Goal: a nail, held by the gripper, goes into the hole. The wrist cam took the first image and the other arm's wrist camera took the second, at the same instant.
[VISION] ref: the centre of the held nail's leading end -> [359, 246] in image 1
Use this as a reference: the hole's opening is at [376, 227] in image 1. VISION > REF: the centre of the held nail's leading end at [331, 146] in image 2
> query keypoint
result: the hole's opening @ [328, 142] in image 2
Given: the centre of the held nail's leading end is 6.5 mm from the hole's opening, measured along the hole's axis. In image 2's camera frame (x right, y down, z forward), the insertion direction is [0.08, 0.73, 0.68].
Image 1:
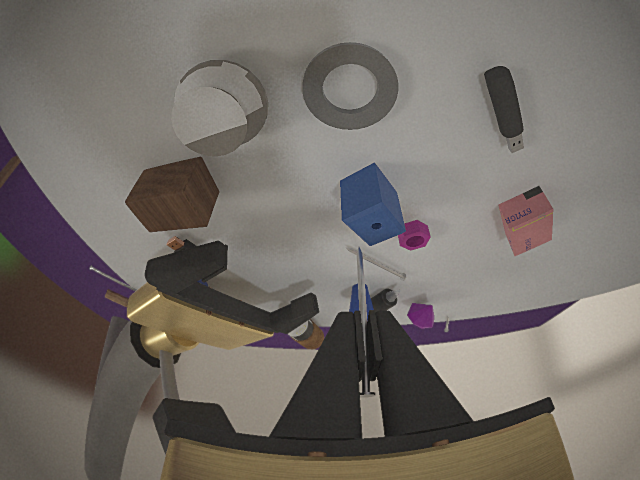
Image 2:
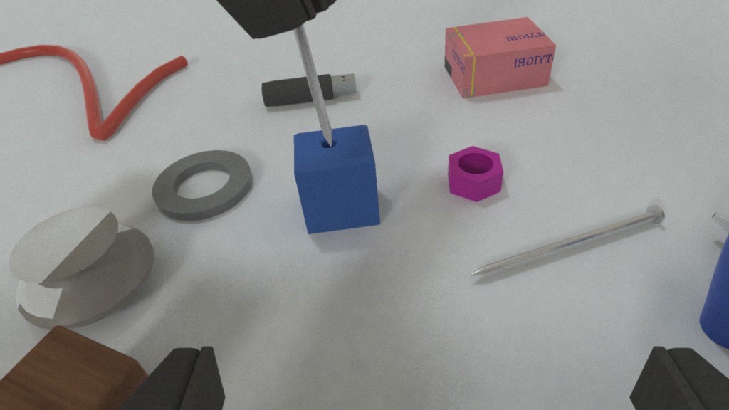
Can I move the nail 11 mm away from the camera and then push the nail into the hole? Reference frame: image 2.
No. Swing the nail's back end 5° right and 3° towards the camera, pivoting on its tip. Then make that move, and guide it straight in.
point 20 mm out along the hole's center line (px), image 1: [381, 262]
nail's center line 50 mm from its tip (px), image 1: [364, 344]
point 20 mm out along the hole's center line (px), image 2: [320, 90]
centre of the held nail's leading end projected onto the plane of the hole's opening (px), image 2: [333, 162]
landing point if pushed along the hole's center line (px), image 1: [358, 236]
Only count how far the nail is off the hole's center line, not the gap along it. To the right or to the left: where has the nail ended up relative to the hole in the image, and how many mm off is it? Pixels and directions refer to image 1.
To the left, 10 mm
